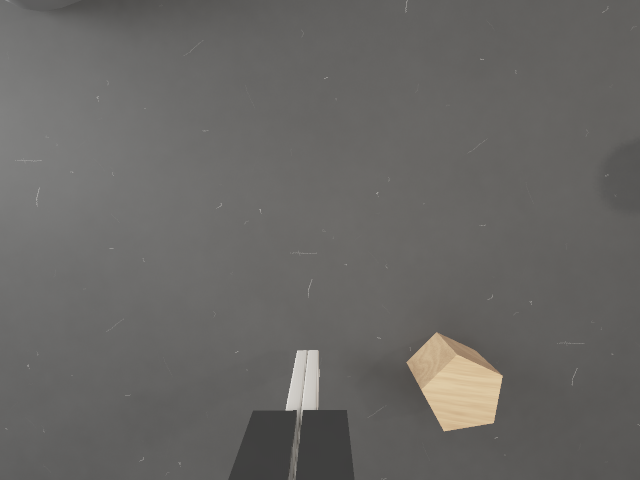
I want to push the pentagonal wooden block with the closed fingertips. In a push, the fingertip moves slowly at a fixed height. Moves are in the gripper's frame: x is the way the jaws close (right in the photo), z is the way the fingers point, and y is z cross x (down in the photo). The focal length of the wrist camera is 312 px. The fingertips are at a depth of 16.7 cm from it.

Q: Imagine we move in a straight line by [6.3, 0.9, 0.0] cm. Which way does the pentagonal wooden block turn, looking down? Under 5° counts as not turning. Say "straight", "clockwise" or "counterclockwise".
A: straight

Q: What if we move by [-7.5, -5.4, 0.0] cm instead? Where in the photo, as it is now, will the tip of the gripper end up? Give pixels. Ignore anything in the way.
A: [163, 263]
